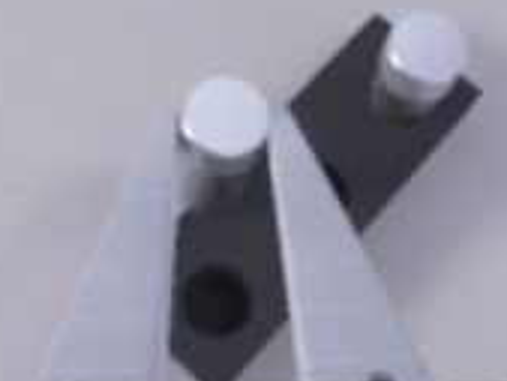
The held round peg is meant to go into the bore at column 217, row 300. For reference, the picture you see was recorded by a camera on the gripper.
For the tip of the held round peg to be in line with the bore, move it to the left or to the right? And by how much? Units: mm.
1.8 mm right
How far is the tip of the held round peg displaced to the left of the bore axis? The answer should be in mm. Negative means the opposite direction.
1.8
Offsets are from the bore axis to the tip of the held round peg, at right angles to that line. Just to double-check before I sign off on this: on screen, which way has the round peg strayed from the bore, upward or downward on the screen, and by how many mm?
Upward, 30.8 mm
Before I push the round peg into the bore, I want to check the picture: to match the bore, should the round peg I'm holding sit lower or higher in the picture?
lower
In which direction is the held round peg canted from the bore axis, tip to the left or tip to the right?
left
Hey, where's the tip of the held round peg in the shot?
[209, 183]
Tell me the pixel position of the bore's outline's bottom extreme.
[217, 337]
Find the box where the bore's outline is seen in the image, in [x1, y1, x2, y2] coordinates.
[180, 263, 253, 337]
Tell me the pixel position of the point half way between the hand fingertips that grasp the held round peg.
[223, 119]
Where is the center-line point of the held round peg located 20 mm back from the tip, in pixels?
[216, 154]
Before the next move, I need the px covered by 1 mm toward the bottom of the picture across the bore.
4.0
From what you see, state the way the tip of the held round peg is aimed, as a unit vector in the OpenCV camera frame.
[-0.07, 0.41, 0.91]
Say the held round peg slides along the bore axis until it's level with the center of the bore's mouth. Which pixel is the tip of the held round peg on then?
[209, 184]
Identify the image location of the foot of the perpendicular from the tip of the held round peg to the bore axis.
[217, 299]
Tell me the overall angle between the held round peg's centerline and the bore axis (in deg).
5
